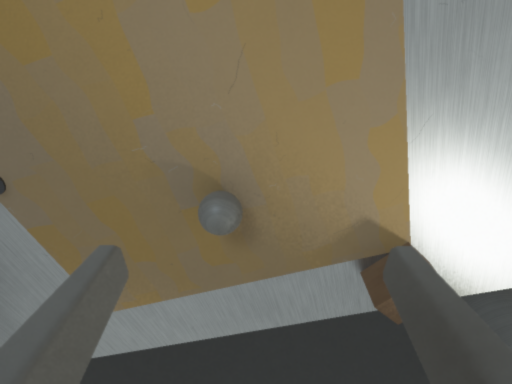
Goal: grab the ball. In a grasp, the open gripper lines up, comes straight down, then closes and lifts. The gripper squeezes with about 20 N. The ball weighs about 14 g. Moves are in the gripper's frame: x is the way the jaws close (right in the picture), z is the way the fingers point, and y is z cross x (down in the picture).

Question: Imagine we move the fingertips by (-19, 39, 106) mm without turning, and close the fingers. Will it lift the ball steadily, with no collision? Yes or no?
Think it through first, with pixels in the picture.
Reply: Open fingertips: (169, 195) and (293, 196)
Their height above the table: 20 mm
Way in: clear.
The fingers overlap it by 13 mm from their tips.
They meet a corner or a slope.
That's too steep for friction to hold.
Answer: No

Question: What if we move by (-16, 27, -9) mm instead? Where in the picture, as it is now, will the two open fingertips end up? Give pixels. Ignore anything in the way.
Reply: (91, 328) and (336, 329)

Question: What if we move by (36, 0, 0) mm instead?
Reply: (225, 261) and (487, 261)
